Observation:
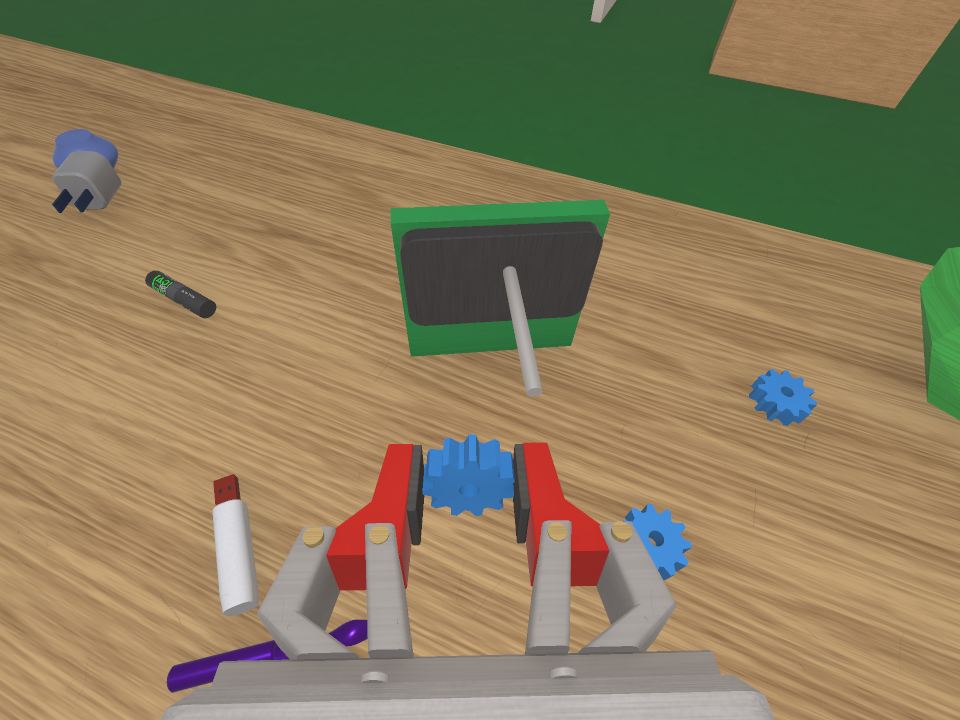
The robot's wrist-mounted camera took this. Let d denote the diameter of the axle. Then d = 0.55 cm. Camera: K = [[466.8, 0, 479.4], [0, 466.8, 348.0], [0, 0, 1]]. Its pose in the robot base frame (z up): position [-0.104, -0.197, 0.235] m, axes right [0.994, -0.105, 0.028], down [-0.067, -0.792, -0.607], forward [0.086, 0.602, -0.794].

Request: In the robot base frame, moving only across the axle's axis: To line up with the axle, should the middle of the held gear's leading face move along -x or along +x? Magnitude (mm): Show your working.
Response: Move right ≈ 23.9 mm, along [0.99, 0.00, 0.14]
Move farther from the camera ≈ 3.3 mm, along [0.14, 0.00, -0.99]
x: 23.9 × 0.99 + 3.3 × 0.14 = 24.1 mm
=> 24.1 mm +x
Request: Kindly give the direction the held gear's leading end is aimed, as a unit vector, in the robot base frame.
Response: [0.08, 0.97, -0.24]
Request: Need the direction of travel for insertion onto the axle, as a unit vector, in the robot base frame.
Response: [0.00, 1.00, 0.00]
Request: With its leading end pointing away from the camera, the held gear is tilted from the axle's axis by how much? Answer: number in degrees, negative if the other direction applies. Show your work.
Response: If it were straight, the held gear would be seen about 67° from end-on
It's seen about 53° from end-on
Its back end leans 67 - 53 = 14° closer to the camera, so its leading end points farther from the camera
=> 14
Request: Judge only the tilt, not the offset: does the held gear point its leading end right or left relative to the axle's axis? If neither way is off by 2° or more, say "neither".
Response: right
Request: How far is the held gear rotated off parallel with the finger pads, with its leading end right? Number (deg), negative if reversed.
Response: 0
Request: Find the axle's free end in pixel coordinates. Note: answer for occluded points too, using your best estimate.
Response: [534, 392]
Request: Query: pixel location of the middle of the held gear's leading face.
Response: [469, 464]
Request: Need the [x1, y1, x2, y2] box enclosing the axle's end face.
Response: [526, 387, 542, 396]
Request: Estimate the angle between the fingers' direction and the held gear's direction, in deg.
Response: 0
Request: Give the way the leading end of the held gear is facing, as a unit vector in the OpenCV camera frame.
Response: [-0.02, -0.62, 0.78]
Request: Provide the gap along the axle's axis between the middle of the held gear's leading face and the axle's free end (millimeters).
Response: 23.3
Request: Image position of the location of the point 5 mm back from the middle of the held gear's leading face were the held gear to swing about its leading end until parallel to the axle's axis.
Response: [470, 479]
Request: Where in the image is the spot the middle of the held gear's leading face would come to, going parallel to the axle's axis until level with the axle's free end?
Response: [462, 397]
